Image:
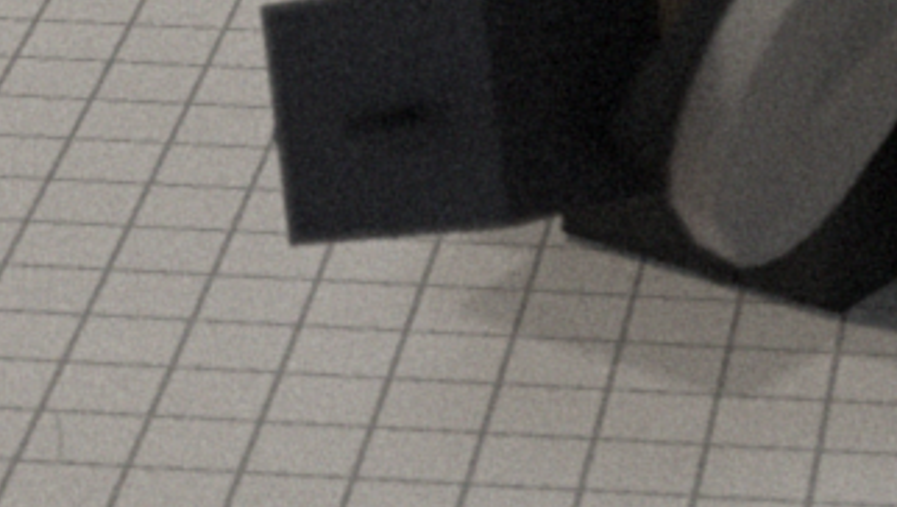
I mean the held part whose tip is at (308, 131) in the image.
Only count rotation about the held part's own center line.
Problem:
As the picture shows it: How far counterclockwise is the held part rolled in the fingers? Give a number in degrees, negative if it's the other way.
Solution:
+30
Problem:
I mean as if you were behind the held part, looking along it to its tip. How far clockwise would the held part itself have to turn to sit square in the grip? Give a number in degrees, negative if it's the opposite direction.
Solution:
-30
